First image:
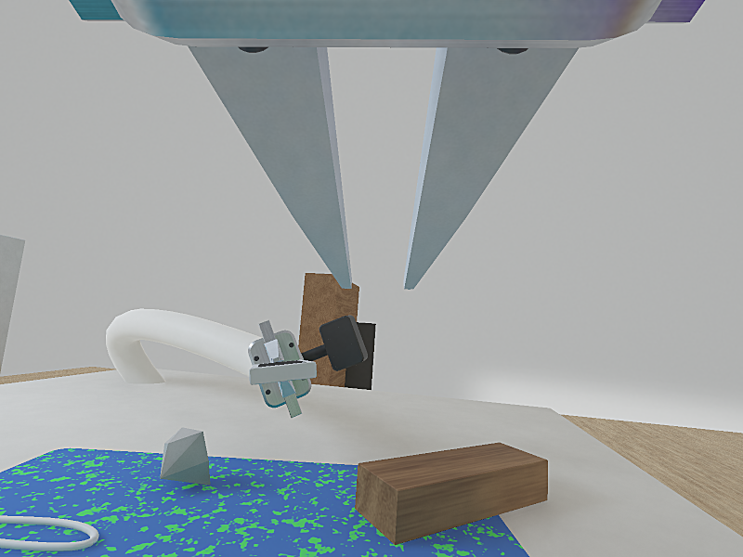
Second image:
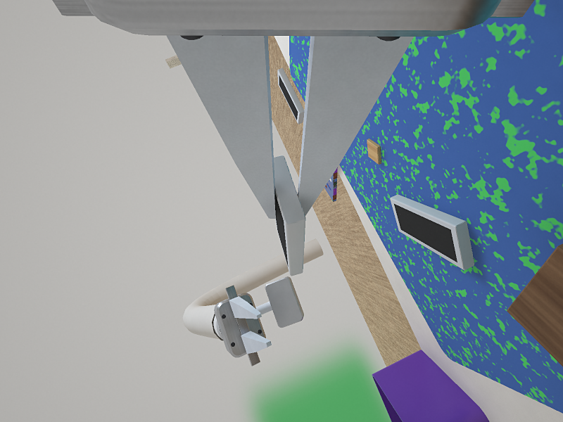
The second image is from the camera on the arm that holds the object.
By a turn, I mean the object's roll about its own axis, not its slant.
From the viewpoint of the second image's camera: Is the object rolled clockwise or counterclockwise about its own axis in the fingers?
counterclockwise
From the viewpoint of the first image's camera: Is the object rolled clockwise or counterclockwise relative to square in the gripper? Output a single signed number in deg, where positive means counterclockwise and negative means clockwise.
-16.0
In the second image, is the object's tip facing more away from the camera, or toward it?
away
